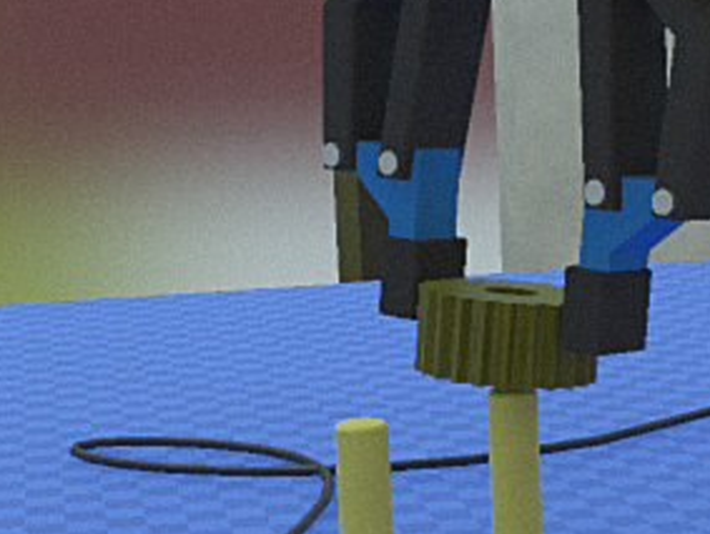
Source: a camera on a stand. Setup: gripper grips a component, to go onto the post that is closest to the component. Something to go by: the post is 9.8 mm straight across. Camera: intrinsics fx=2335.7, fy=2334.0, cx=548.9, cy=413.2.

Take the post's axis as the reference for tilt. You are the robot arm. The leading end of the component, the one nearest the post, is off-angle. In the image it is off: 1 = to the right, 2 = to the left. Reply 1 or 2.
2

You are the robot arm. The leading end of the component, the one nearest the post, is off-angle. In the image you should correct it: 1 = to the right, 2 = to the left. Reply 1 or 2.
1

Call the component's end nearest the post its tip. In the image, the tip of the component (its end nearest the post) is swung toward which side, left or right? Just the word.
left

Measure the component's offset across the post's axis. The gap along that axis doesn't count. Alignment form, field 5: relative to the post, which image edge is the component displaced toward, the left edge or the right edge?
Left edge

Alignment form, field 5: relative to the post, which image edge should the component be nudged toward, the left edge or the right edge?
Right edge
